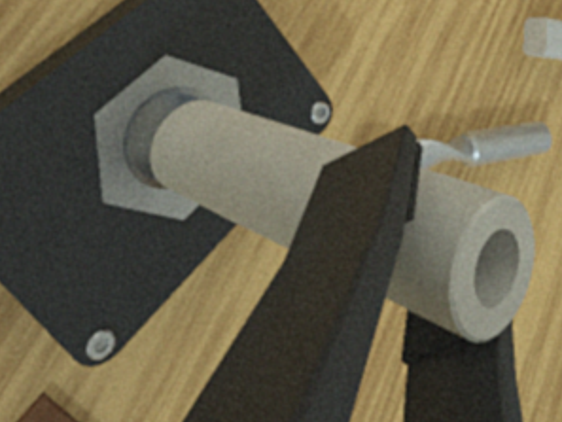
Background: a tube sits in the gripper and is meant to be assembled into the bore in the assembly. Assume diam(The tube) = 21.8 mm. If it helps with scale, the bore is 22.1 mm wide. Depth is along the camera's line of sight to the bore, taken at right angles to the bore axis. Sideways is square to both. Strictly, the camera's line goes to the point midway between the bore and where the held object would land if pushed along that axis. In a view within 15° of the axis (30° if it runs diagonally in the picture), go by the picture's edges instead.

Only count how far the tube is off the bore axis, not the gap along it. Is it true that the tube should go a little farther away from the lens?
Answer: No

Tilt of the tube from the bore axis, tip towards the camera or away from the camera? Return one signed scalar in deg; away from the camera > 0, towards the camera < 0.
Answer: -11
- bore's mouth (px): [174, 136]
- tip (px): [193, 145]
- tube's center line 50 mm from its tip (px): [315, 194]
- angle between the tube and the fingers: 55°
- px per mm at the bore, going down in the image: 4.2
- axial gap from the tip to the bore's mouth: 11.6 mm
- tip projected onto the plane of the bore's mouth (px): [177, 139]
